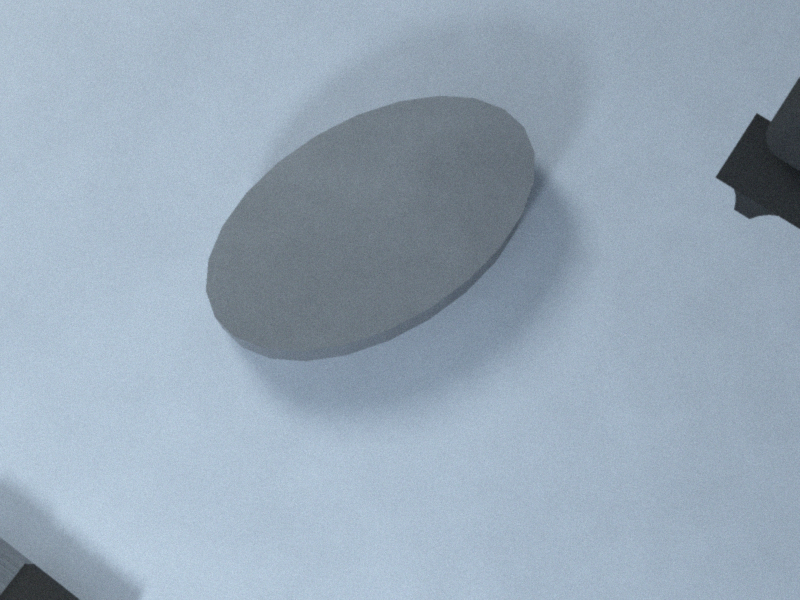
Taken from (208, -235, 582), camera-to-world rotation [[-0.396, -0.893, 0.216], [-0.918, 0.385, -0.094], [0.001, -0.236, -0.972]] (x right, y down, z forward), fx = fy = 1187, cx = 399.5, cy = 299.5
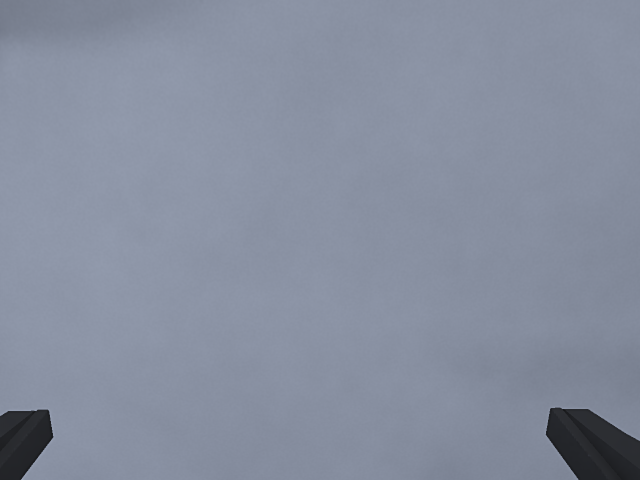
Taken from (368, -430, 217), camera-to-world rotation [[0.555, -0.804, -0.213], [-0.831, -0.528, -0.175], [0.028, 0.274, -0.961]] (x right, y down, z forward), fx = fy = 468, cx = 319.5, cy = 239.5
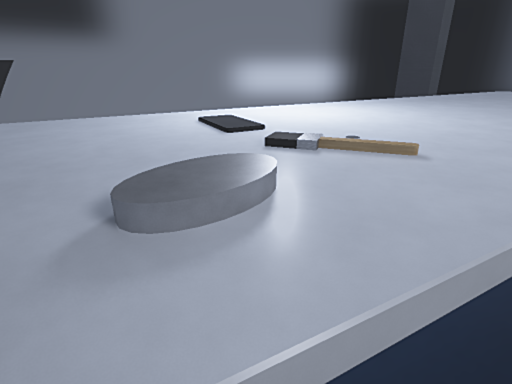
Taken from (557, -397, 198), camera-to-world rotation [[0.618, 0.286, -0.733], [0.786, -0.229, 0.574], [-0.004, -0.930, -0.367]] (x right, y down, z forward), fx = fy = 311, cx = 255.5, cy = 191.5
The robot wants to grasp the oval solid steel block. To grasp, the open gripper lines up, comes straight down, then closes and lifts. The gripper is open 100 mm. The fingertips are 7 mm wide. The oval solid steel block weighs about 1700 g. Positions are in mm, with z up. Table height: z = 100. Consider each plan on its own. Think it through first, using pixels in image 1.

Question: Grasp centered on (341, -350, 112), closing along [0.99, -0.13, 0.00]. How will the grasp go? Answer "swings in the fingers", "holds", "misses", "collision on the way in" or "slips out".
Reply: Open fingertips: (491, 68) and (562, 286)
Their height above the table: 12 mm
Way in: clear.
The fingers overlap it by 9 mm from their tips.
They meet a corner or a slope.
That's too steep for friction to hold.
Answer: slips out

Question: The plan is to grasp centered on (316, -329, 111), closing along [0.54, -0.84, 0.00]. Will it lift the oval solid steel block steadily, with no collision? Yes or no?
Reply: Open fingertips: (436, 345) and (567, 151)
Their height above the table: 11 mm
Way in: clear.
The fingers overlap it by 10 mm from their tips.
They meet a corner or a slope.
That's too steep for friction to hold.
Answer: No
